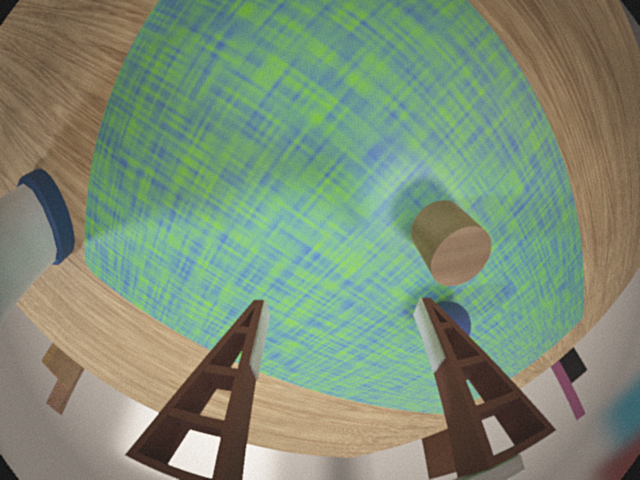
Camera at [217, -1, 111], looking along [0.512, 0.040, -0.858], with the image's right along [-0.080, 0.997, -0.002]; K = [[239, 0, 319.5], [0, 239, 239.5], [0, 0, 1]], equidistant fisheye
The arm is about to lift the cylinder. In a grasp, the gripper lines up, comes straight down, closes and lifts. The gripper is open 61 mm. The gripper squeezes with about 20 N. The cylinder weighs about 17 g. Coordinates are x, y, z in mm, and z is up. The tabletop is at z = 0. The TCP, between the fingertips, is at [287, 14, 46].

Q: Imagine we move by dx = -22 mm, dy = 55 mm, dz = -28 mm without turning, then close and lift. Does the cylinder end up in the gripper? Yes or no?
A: Yes

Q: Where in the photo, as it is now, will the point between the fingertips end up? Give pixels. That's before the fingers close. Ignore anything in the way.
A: [453, 237]

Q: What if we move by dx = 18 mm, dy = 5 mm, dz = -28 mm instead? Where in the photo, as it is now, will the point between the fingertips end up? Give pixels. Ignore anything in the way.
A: [345, 294]

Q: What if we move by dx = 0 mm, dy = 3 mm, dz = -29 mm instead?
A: [346, 266]

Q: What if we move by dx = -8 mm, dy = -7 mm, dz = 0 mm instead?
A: [329, 295]
